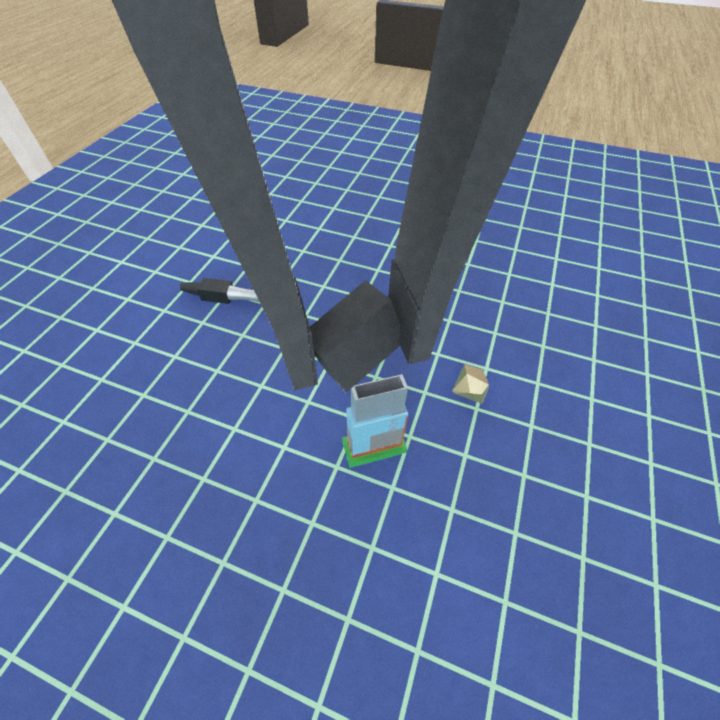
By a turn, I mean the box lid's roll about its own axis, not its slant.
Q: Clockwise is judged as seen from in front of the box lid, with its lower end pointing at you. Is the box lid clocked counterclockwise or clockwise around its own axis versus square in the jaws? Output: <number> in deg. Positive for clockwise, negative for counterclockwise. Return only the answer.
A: 22

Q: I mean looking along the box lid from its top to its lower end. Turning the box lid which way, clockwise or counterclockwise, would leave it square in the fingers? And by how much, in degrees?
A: clockwise, 22°

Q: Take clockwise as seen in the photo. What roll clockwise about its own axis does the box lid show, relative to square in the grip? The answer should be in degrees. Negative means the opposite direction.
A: -22

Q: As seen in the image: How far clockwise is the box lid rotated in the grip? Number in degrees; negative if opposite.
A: -22

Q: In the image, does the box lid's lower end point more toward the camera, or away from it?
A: away
